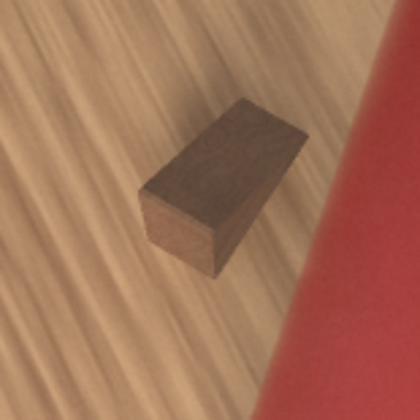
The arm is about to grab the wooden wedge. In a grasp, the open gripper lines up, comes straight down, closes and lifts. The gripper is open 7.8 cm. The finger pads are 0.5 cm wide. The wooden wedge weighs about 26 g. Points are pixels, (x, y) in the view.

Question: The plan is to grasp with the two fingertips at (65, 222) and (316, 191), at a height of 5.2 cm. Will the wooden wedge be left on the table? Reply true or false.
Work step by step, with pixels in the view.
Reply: Way in: clear.
Between the pads: nothing. They close 0.5 cm short of it.
Answer: true
